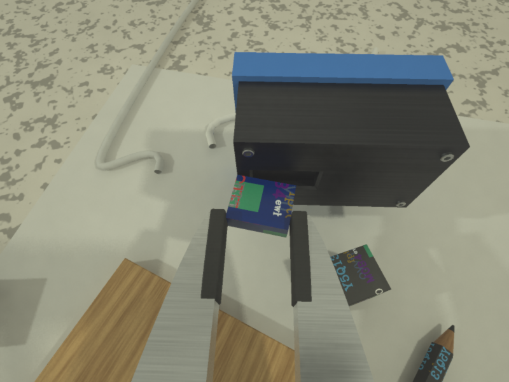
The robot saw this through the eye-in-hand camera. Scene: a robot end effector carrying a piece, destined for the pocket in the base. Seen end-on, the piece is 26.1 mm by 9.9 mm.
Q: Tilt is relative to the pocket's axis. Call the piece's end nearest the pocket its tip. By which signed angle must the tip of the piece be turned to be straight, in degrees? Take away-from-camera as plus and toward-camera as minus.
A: +2.2°

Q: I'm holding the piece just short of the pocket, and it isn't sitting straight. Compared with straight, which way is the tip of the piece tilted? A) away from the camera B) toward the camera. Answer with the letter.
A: B

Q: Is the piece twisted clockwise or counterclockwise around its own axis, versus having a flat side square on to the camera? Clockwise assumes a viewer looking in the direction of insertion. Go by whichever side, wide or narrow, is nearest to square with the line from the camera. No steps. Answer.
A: counterclockwise

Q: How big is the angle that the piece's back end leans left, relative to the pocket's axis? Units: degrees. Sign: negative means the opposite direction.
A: +10.5
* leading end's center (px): (266, 185)
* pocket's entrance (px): (284, 180)
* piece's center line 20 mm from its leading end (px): (256, 226)
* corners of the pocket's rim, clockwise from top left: (252, 171), (320, 173), (314, 188), (252, 186)
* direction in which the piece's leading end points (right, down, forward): [0.21, -0.88, 0.43]
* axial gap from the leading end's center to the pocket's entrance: 0.0027 m
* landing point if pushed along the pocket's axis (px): (266, 180)
